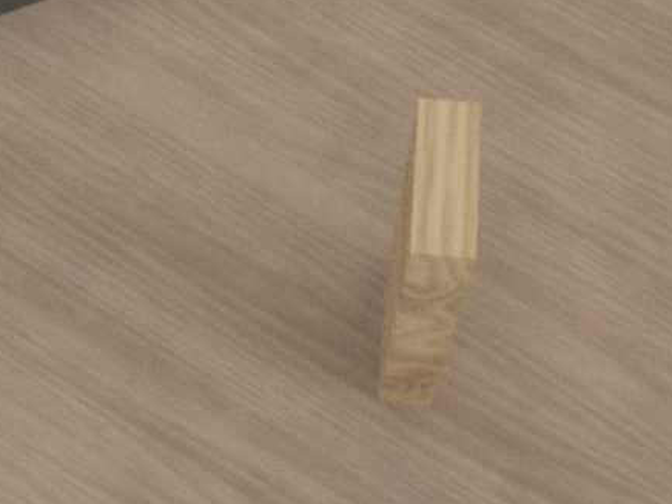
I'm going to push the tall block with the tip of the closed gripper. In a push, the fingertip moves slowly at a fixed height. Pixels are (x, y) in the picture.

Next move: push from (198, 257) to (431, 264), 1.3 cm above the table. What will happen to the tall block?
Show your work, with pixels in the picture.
In the picture, it goes mostly right.
The center of mass is at (425, 265). Projected to the push's height, it's at (412, 318).
The push's line passes above the center of mass.
Pushing right, above the center of mass, turns it clockwise.
Answer: It slides, and turns clockwise by about 45° (seen from above).
